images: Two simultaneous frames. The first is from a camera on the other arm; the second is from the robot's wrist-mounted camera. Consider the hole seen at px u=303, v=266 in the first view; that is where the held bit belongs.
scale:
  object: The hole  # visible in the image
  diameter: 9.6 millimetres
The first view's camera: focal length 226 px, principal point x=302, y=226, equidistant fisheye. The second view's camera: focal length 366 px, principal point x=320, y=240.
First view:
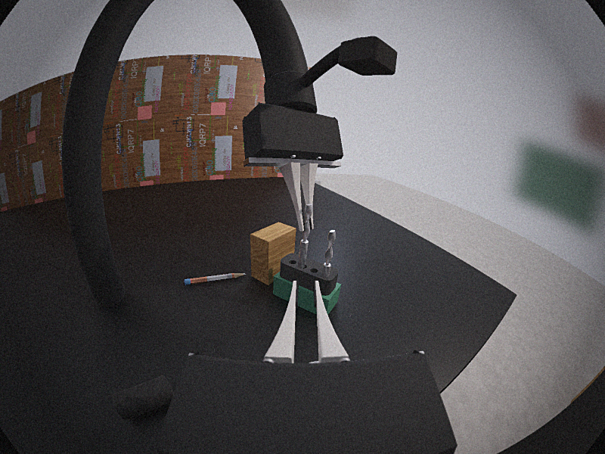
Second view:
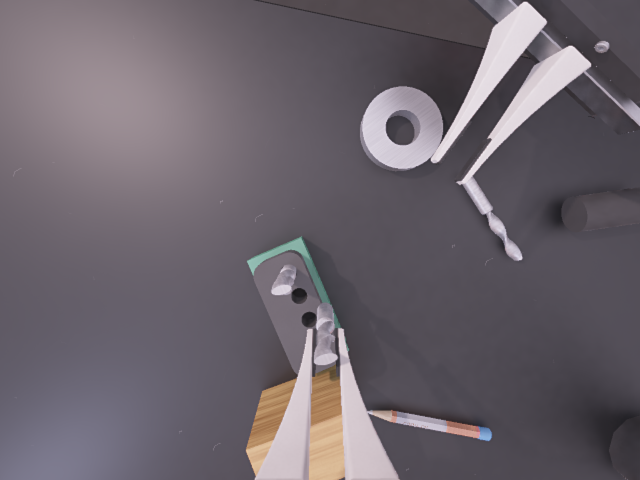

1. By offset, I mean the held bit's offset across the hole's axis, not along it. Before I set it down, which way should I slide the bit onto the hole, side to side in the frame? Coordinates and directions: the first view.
Right
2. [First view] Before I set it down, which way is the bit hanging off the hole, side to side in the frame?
Left
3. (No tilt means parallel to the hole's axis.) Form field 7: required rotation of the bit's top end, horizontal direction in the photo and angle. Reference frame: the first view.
Left, 2°
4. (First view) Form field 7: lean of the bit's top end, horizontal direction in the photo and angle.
Right, 2°
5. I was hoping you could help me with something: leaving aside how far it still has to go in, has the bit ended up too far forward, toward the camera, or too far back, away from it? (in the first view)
forward
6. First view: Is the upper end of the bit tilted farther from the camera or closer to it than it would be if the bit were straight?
farther
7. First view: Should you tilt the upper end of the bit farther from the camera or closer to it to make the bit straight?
closer
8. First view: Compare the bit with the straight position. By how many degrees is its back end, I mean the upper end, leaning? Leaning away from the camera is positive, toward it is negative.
+2°
